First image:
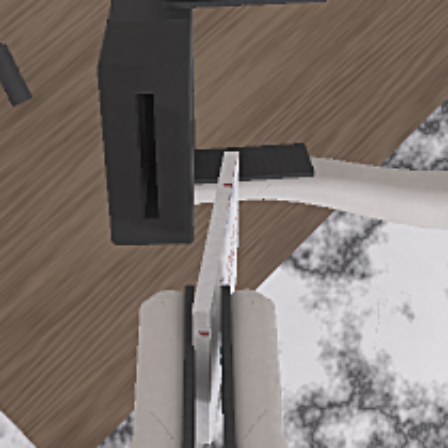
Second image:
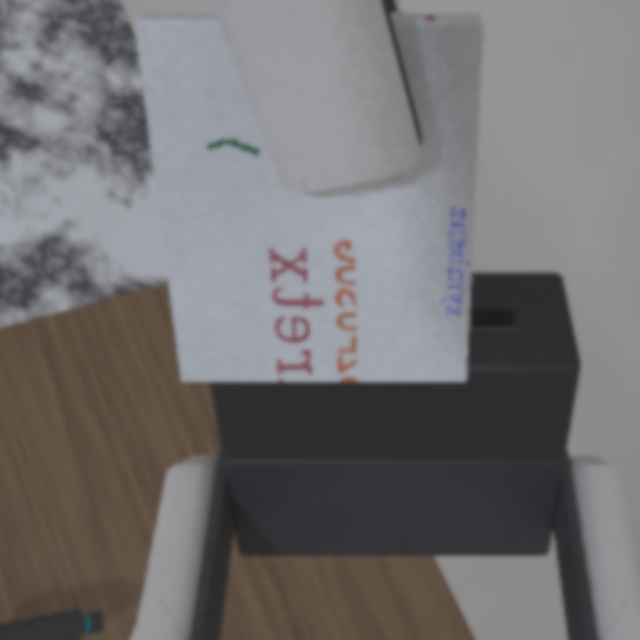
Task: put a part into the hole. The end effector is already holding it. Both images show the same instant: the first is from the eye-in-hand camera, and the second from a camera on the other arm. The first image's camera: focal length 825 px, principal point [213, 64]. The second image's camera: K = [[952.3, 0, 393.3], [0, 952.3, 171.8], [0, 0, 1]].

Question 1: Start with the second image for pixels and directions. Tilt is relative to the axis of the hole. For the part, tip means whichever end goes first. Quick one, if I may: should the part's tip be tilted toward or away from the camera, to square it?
Away
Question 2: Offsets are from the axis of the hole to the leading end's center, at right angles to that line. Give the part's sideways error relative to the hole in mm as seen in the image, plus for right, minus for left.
-6.5 mm
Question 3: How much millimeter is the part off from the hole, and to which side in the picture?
6.5 mm to the left
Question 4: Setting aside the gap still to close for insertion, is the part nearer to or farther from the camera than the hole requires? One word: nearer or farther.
nearer
